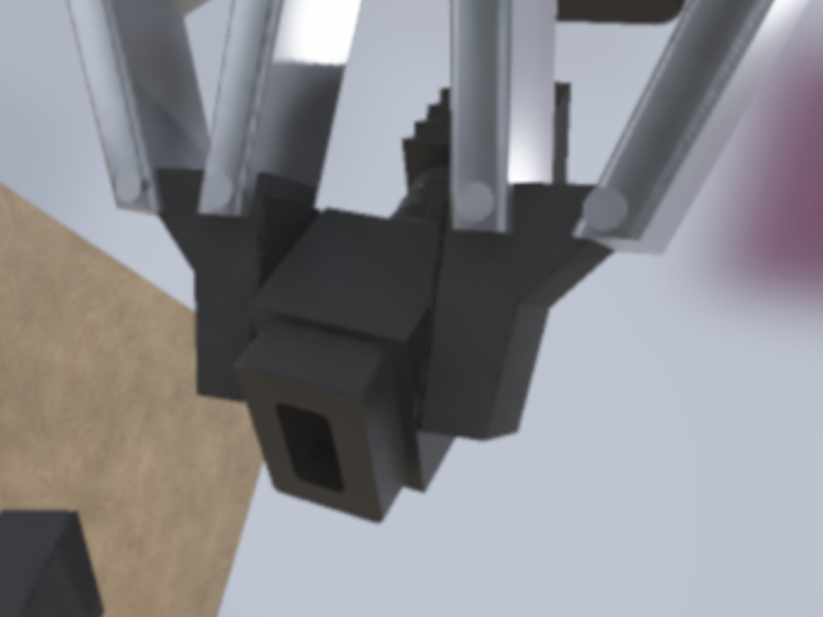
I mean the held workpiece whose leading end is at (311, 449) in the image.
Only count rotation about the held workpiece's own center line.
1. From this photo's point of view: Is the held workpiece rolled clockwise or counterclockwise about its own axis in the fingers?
clockwise
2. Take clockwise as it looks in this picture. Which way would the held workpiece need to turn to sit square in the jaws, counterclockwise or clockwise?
counterclockwise
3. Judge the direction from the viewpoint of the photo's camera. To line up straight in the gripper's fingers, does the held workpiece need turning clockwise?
no
